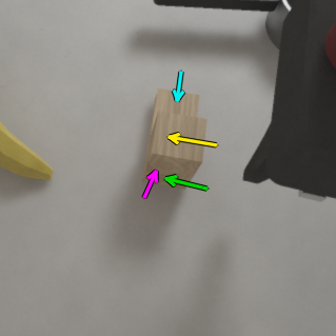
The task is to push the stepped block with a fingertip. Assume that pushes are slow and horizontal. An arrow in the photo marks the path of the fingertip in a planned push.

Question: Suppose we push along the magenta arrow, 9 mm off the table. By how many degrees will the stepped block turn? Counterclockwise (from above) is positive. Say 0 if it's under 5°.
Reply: 0
